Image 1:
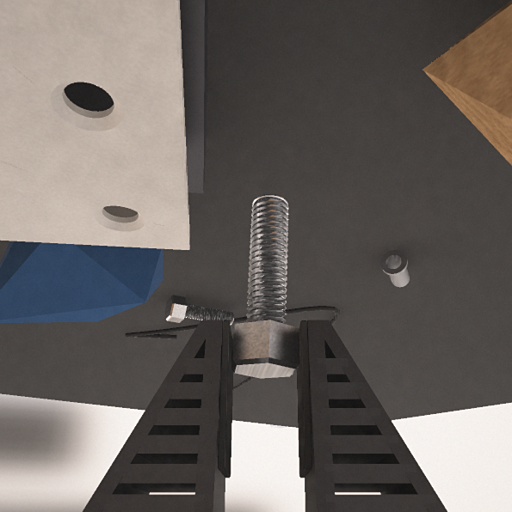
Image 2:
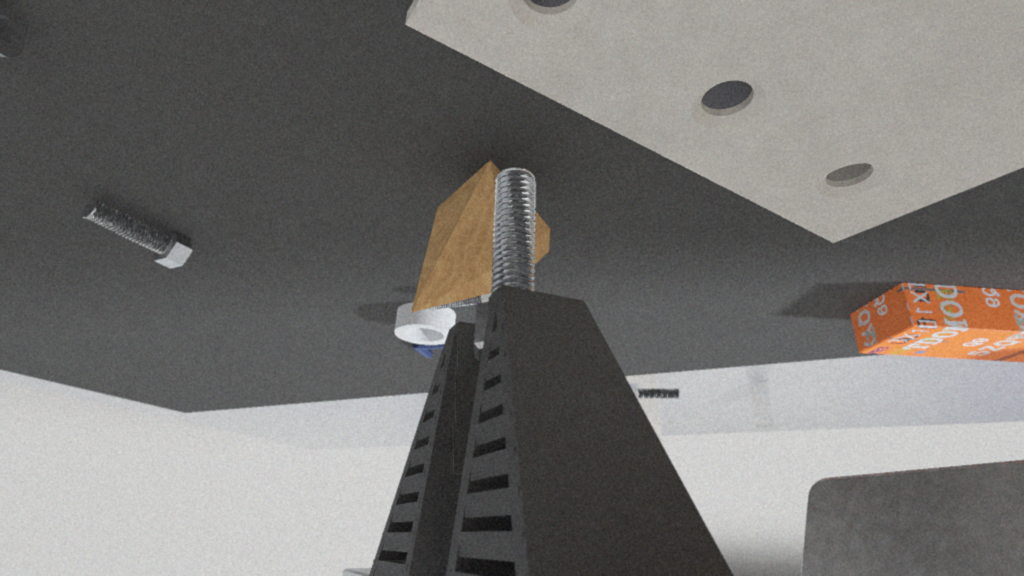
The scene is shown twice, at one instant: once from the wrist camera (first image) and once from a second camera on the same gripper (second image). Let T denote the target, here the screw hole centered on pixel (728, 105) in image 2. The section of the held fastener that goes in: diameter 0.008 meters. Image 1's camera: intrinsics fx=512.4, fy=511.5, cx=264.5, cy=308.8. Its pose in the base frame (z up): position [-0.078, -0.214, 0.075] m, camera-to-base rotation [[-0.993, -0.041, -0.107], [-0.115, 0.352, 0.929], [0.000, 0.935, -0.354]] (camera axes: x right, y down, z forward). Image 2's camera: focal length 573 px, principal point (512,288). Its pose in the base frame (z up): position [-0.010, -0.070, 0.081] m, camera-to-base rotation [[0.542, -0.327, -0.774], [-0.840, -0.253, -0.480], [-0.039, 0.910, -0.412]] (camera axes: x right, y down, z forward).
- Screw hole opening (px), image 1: (87,107)
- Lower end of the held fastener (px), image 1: (270,203)
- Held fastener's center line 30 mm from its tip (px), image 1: (265,336)
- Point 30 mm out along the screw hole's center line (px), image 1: (63,263)
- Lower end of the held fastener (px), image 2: (515,178)
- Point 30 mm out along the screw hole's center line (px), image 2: (751,262)
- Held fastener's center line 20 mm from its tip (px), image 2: (513,267)
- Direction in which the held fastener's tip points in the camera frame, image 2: [0.02, -0.90, 0.44]
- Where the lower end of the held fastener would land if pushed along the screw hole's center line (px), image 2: (516,162)
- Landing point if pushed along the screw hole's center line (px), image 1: (270,188)
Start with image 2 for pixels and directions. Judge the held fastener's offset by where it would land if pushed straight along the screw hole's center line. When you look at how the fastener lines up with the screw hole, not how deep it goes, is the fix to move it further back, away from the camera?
No
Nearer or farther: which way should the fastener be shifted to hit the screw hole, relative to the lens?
Nearer
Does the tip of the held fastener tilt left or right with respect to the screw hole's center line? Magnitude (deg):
Left, 1 degree
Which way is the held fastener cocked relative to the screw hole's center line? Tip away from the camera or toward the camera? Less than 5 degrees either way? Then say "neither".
neither
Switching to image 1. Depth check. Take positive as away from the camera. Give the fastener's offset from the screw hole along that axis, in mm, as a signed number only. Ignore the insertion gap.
+18.4
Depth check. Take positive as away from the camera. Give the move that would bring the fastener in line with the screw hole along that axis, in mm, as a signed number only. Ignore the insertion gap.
-18.4
